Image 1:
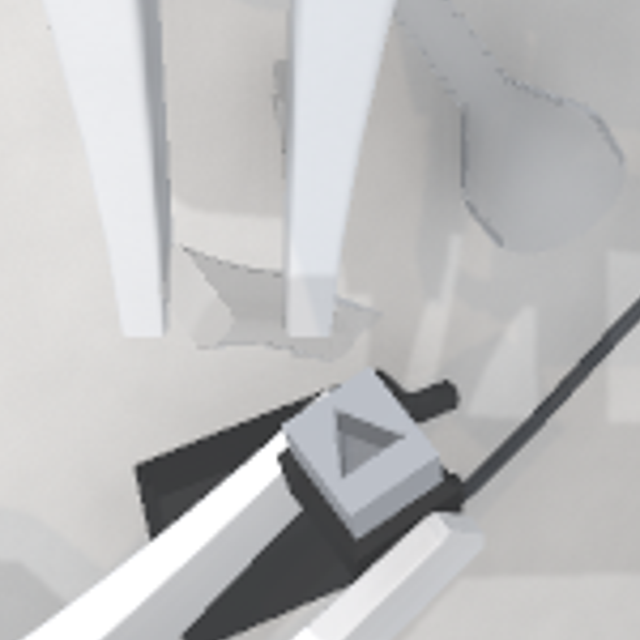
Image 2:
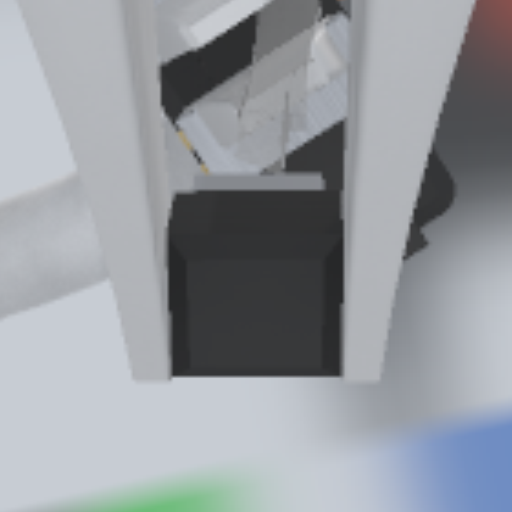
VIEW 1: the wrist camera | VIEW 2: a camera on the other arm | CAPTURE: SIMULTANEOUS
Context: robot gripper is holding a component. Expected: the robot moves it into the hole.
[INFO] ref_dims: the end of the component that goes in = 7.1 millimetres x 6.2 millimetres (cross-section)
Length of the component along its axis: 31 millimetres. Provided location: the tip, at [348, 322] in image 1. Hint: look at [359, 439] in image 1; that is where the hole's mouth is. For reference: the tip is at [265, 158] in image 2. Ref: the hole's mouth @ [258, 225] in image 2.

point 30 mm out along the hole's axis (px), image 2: [262, 143]
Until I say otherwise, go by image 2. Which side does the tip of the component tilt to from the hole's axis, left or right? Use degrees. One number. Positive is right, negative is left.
-5
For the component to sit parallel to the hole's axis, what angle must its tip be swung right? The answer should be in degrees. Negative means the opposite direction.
5
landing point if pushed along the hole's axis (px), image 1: [373, 434]
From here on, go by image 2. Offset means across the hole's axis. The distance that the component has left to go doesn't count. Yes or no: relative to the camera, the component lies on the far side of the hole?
Yes
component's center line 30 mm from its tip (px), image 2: [288, 11]
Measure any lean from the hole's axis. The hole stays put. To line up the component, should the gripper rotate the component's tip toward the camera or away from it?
Rotate the tip 28° toward the camera.
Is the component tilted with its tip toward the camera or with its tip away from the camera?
It's tilted 28° with its tip away from the camera.
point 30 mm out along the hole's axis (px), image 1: [330, 320]
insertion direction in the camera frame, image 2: [0.00, 0.58, -0.81]
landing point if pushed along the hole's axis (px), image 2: [262, 238]
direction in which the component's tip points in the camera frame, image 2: [-0.10, 0.89, -0.45]
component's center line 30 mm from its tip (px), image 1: [196, 297]
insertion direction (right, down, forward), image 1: [0.15, 0.32, 0.93]
